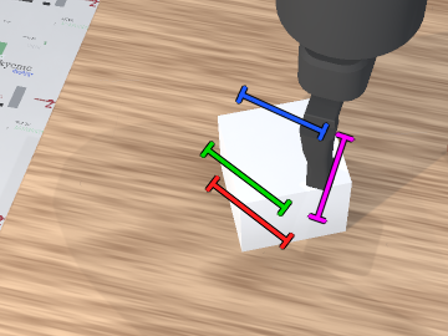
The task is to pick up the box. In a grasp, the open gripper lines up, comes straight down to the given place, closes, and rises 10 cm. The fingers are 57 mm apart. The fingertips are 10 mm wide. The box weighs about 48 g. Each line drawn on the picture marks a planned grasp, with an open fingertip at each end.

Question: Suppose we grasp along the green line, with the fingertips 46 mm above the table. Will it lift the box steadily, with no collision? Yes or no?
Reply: No
